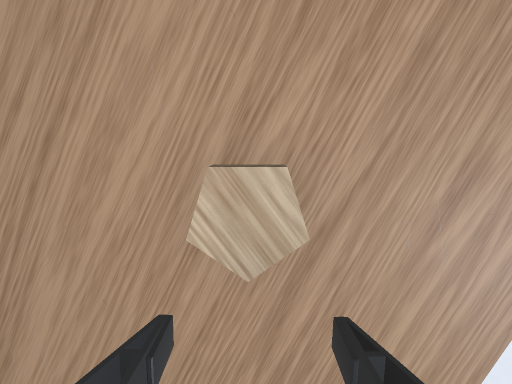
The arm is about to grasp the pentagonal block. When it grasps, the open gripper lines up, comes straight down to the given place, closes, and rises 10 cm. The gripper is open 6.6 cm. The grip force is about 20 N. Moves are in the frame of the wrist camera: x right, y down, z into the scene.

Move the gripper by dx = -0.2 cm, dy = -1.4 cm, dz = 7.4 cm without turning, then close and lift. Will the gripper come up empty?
Yes
